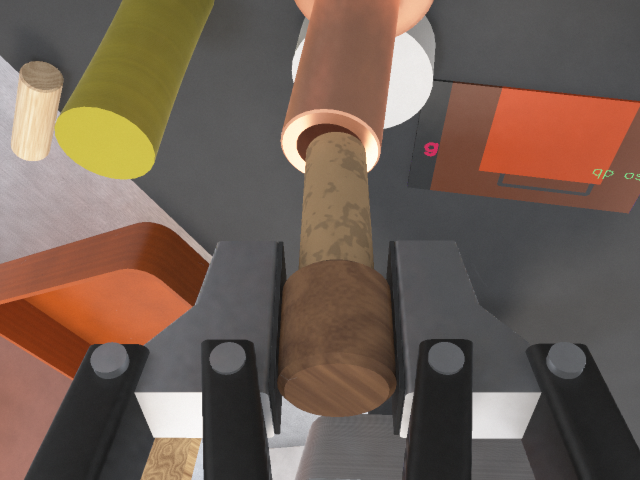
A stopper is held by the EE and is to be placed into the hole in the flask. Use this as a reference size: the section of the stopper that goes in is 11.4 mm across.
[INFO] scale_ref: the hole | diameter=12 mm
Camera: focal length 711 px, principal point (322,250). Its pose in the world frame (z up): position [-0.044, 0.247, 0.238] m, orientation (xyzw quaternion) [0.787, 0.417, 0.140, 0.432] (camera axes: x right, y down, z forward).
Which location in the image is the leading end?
(335,155)
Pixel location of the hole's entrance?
(330,148)
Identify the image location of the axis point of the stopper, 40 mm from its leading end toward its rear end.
(336,347)
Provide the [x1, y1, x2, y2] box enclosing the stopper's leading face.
[306, 131, 365, 177]
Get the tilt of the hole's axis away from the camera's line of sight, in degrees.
46.0 degrees
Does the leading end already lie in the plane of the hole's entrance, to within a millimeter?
yes
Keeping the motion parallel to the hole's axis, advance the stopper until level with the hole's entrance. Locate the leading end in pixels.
(336,151)
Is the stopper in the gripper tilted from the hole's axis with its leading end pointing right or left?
left
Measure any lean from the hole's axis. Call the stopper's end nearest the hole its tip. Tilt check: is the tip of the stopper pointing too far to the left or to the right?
left
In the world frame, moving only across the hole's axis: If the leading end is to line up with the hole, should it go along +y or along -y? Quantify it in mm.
-y, 0.6 mm
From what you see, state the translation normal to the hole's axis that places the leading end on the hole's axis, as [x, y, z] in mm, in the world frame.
[-1.1, -0.6, 0.0]
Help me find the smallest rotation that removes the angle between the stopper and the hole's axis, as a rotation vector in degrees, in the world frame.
[9, -1, 0]
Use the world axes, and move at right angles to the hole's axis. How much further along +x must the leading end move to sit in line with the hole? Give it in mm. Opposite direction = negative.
-1.1
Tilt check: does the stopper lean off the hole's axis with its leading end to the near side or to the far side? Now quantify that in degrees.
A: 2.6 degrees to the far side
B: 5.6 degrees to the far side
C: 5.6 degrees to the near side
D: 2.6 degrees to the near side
B
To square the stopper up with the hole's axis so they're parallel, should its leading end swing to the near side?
yes
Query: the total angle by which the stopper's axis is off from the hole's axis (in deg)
8.8 degrees
